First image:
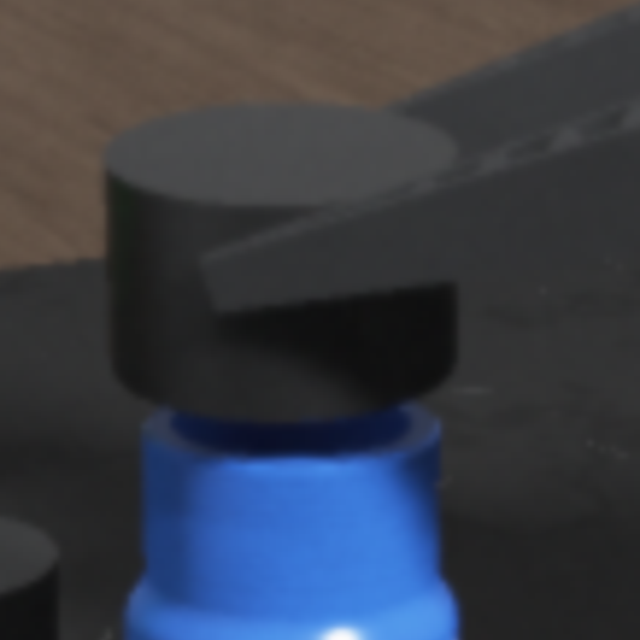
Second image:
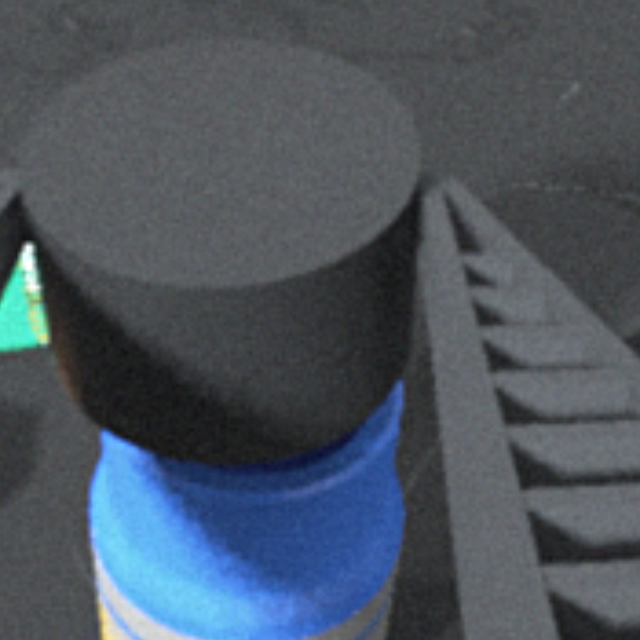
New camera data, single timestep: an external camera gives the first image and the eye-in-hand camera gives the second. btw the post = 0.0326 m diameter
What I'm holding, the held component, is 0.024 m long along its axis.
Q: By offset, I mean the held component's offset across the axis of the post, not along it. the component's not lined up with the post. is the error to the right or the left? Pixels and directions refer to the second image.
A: to the left
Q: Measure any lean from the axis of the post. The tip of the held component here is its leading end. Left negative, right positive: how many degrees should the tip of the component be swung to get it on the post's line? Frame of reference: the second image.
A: -4°
